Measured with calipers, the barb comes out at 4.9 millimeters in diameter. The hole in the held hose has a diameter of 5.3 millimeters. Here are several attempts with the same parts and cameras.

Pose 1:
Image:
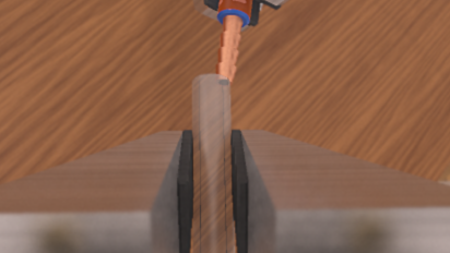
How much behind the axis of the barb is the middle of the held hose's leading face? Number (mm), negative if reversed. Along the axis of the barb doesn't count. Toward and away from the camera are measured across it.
-1.4

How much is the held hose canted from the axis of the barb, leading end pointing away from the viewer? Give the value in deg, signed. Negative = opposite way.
-1

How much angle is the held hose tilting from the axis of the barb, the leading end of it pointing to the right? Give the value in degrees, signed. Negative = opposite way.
-9

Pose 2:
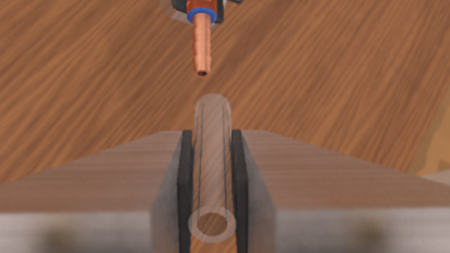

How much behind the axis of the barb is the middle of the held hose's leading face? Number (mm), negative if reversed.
1.9

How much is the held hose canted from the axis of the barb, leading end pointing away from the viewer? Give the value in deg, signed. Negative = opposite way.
35

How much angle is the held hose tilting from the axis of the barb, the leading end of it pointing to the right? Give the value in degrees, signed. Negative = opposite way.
1

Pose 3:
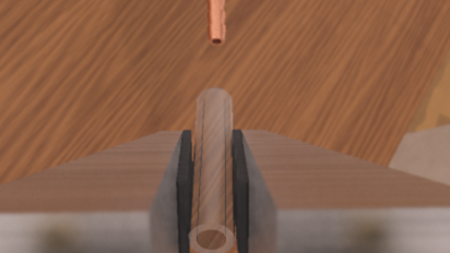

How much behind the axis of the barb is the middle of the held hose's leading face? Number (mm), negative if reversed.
-0.7

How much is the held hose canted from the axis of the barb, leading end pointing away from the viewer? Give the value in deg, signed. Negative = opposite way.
32

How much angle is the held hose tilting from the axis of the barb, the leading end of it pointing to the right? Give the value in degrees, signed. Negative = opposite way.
1

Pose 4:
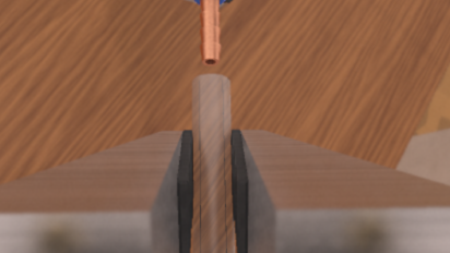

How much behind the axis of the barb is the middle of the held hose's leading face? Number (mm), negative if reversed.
0.0

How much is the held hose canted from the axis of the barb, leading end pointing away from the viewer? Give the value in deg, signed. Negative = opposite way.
0

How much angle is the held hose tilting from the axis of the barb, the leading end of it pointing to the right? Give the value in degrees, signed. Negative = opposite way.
0

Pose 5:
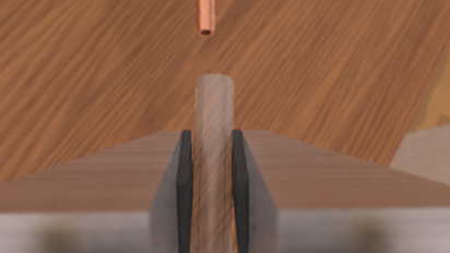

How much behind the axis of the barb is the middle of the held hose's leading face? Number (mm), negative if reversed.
-1.1

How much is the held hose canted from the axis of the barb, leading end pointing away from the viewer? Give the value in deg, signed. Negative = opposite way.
0

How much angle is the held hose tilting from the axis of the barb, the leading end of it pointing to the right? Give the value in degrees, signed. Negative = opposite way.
2

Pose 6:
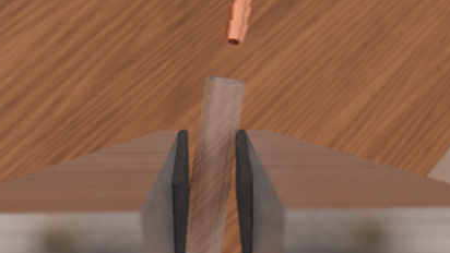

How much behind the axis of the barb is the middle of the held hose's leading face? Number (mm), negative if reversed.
3.5

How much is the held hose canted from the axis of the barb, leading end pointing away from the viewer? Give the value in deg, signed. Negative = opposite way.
-15

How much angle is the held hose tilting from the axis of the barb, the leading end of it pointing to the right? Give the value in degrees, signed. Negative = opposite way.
-2

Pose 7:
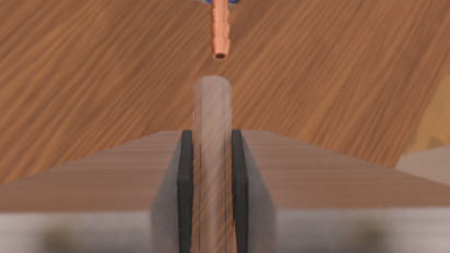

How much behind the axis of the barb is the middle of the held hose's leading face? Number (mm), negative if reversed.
-2.4

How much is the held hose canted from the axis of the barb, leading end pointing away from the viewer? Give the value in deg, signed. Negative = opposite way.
8

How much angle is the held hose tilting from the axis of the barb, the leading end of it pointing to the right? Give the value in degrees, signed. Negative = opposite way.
0

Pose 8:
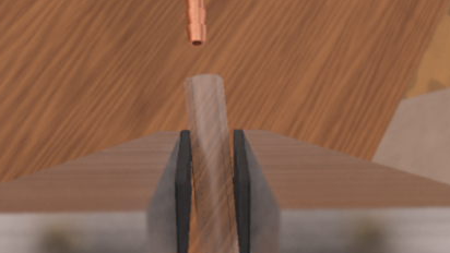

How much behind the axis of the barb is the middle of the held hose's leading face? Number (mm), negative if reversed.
-4.1

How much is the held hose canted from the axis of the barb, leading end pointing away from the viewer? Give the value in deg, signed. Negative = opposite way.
-4

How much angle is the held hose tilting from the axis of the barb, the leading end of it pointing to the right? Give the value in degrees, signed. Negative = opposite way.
-2
